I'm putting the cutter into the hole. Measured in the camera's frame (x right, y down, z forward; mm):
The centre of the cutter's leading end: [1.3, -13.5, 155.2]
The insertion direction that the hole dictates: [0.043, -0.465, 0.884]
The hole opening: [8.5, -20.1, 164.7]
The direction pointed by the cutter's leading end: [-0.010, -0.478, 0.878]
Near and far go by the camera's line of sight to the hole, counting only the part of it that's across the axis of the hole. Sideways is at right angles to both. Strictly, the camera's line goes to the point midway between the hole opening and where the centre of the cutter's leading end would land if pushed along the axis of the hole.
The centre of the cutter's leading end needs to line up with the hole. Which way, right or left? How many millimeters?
7 mm right

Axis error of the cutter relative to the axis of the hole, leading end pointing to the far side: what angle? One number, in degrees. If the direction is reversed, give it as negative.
-1

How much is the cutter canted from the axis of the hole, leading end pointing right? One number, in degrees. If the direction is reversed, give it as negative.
-3

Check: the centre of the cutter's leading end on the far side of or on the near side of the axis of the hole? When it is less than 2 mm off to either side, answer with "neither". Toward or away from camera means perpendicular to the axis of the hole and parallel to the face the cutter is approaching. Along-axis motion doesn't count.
neither
